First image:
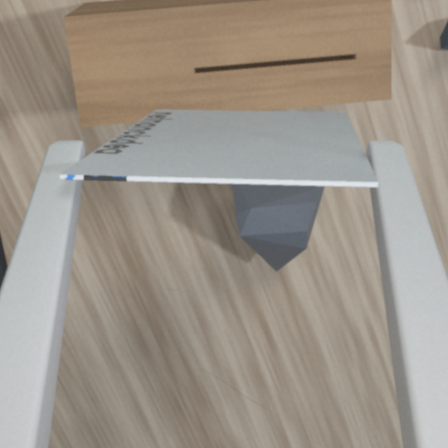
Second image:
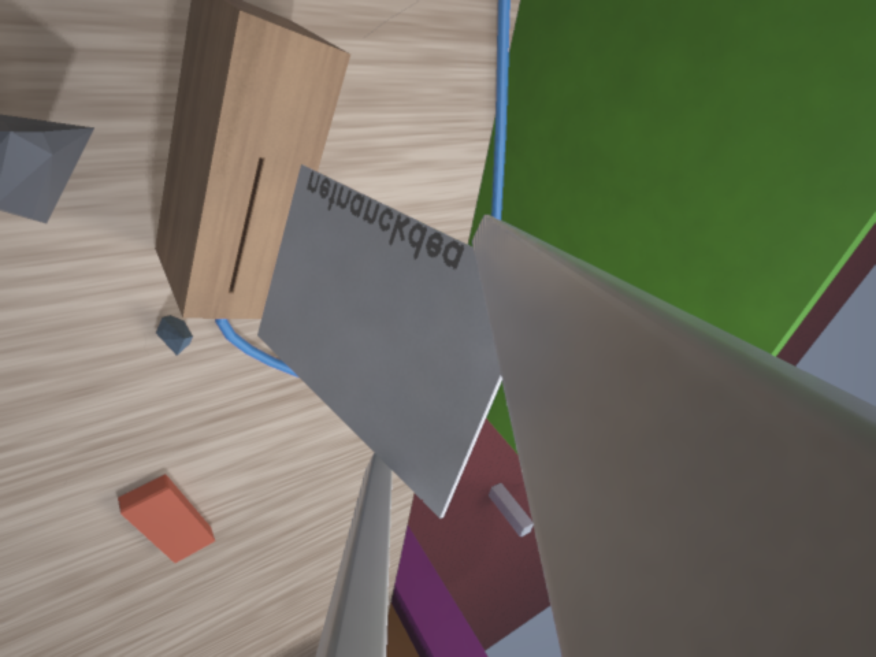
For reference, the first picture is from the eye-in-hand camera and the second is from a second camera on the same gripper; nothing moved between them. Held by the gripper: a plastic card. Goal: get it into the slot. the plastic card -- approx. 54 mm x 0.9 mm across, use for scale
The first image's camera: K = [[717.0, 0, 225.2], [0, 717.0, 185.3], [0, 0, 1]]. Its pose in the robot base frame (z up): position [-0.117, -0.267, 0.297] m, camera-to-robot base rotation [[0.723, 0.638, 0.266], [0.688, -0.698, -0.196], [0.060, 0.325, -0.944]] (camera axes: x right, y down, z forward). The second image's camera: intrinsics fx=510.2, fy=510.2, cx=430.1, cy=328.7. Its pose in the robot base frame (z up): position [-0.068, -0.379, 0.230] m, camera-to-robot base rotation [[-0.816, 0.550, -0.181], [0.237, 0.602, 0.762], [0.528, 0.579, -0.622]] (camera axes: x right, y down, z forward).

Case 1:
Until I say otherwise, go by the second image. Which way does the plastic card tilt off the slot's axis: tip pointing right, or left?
left
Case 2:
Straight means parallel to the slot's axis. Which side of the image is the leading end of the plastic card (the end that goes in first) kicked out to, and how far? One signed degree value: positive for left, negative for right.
9.4°
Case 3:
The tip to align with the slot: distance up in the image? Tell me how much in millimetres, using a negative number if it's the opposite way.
-14
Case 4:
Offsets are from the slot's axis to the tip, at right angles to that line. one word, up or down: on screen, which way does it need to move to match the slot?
down
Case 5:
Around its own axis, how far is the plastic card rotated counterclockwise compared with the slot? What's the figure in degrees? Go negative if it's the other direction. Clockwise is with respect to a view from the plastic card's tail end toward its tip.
-4.3
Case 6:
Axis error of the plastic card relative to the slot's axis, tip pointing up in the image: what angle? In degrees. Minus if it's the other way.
-5.4
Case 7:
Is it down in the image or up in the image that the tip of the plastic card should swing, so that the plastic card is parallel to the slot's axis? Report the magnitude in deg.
up, 5.4°
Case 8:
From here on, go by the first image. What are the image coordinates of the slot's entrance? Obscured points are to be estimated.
x=275, y=64
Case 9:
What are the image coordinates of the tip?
x=250, y=112
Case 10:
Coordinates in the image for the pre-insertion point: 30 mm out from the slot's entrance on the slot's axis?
x=288, y=80
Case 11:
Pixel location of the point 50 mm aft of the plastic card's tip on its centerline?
x=234, y=143
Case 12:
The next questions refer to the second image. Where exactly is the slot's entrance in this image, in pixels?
x=245, y=229
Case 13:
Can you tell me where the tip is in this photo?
x=279, y=254
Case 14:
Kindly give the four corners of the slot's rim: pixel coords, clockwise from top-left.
x=259, y=159, x=263, y=160, x=233, y=291, x=229, y=291
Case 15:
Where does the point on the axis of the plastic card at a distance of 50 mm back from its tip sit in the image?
x=378, y=328
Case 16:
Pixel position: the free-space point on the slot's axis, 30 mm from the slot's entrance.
x=272, y=271
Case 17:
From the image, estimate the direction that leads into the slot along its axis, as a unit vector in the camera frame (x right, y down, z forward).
[-0.53, -0.58, 0.62]
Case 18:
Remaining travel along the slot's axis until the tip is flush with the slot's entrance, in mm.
43 mm
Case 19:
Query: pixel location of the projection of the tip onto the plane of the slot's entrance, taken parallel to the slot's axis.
x=237, y=194
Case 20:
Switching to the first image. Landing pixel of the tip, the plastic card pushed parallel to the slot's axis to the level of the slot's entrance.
x=238, y=83
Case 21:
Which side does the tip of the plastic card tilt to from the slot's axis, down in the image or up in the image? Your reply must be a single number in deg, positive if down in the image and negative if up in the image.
5.4
